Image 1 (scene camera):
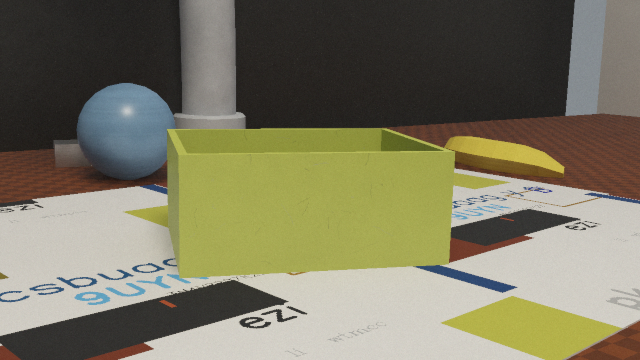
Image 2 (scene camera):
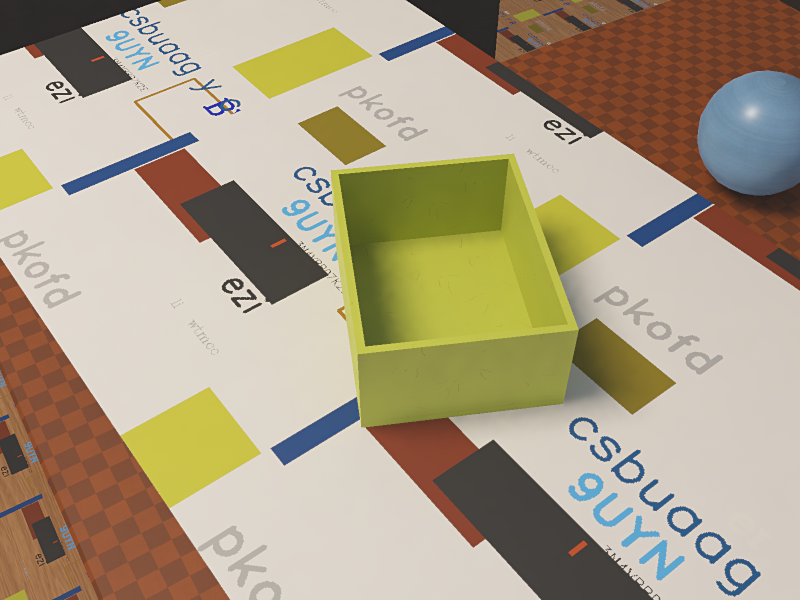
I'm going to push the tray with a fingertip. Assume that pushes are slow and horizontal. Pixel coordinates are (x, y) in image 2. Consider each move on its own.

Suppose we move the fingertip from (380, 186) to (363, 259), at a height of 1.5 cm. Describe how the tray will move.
It slides, and turns counterclockwise by about 5° (seen from above).

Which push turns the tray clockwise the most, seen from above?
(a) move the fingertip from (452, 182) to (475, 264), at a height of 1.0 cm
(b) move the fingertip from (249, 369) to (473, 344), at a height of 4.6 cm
(a)

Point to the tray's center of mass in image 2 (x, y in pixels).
(441, 291)
